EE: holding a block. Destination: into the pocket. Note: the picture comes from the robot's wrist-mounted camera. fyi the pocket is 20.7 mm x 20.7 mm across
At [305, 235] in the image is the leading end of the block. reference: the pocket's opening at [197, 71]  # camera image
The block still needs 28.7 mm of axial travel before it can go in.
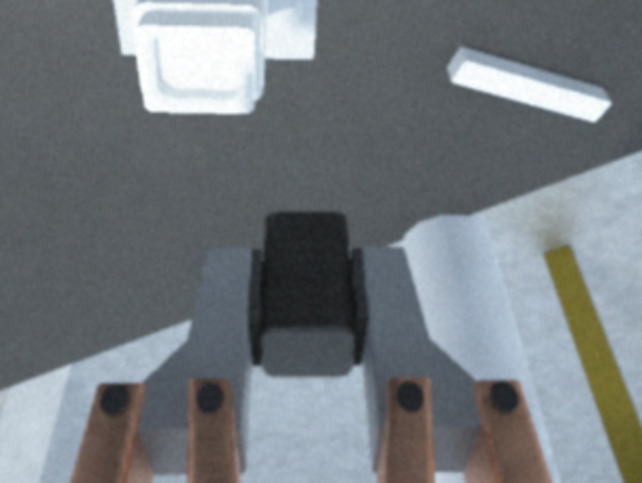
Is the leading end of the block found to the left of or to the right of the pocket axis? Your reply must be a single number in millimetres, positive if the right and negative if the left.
27.3
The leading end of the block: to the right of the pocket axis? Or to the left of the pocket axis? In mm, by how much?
27.3 mm right
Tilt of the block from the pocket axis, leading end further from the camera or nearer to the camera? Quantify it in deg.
0°
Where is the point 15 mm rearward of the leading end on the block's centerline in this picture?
[306, 301]
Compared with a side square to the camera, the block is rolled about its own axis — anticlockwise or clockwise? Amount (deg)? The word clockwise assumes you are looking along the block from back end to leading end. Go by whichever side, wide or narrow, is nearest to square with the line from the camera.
1° clockwise
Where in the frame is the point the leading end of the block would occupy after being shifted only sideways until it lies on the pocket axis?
[179, 168]
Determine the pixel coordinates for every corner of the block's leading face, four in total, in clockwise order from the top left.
[267, 211], [345, 211], [342, 257], [269, 257]
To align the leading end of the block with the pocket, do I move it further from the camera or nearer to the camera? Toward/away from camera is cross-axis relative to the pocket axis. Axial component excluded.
nearer
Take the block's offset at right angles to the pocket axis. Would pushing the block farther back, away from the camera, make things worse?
Yes
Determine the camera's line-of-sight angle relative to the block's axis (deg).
55
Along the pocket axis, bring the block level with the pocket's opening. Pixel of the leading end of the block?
[304, 136]
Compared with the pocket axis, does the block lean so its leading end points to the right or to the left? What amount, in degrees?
0°
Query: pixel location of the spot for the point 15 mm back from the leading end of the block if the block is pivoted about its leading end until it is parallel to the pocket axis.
[307, 301]
